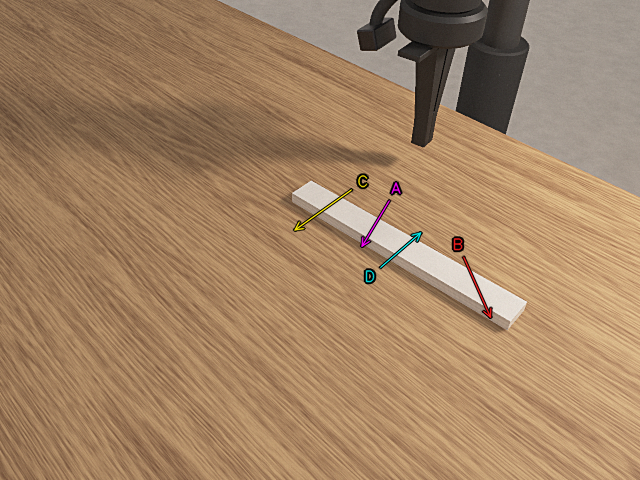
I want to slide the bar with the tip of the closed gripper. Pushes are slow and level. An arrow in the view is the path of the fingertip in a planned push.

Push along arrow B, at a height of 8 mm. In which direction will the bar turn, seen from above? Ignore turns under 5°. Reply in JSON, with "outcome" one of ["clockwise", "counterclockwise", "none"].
{"outcome": "clockwise"}
